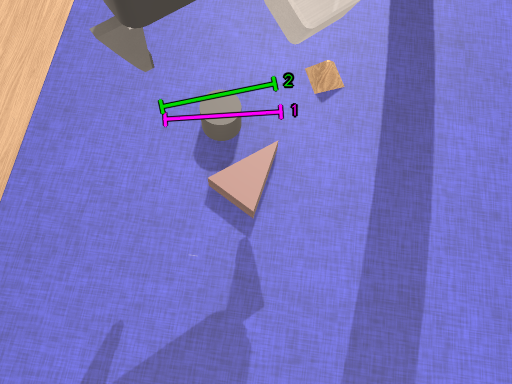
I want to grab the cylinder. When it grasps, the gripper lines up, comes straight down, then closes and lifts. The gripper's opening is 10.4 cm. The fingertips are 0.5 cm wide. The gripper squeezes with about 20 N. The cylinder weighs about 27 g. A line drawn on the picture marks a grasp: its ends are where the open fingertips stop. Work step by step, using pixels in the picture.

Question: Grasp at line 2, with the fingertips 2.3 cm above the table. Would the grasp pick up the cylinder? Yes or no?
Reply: Open fingertips: [161, 106] and [274, 83]
Way in: clear.
The fingers overlap it by 0.5 cm from their tips.
They only catch its edge, so the first finger pushes it aside.
Answer: No
